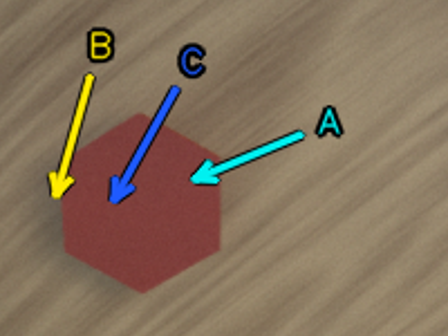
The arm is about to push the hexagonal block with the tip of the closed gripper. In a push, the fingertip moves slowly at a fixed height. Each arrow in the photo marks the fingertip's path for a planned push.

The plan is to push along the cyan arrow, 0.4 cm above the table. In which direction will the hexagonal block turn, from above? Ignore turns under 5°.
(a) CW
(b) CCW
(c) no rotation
c
